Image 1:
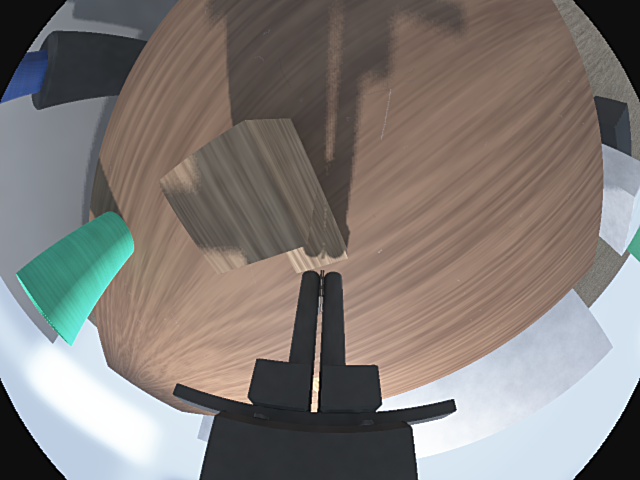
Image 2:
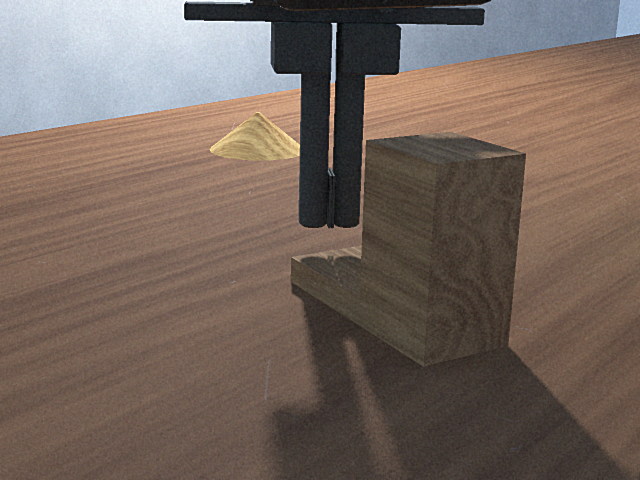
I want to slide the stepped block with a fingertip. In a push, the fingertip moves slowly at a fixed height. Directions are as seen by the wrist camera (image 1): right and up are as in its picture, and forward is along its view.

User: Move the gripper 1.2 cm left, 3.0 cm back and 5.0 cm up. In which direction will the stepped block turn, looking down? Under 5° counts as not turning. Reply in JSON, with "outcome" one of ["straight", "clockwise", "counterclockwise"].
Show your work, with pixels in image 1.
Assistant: The push goes from (321, 279) to (295, 182).
In image 1, it goes mostly up.
The center of mass is at (268, 190). Projected to the push's height, it's at (272, 185).
The push's line passes right of the center of mass.
Pushing up, right of the center of mass, turns it counterclockwise.
Answer: {"outcome": "counterclockwise"}

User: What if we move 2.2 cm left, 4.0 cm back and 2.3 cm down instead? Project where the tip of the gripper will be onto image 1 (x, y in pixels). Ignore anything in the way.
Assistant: (273, 344)
